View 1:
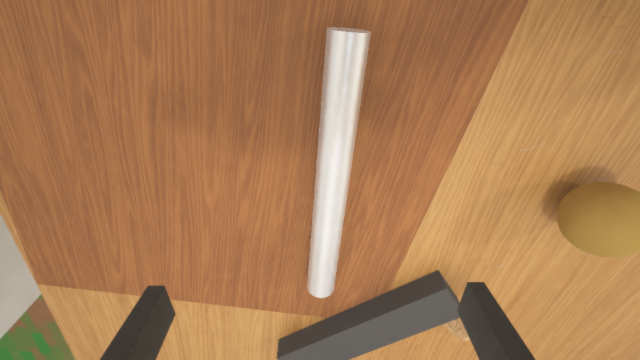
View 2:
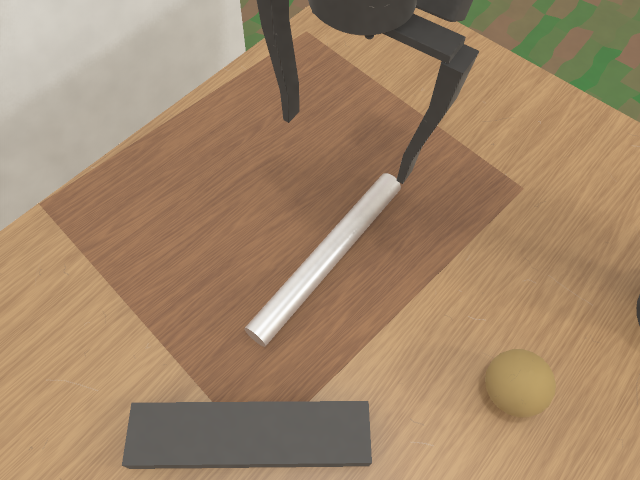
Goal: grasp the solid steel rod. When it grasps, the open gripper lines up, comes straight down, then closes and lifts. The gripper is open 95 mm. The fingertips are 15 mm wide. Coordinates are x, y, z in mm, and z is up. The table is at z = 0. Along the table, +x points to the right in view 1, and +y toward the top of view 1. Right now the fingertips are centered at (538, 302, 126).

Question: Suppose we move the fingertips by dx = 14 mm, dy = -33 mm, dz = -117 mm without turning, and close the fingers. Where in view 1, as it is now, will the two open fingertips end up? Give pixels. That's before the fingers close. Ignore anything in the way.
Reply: (268, 189) and (402, 188)

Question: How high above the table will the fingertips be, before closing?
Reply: 9 mm

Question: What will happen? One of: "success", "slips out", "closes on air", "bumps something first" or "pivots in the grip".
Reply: success
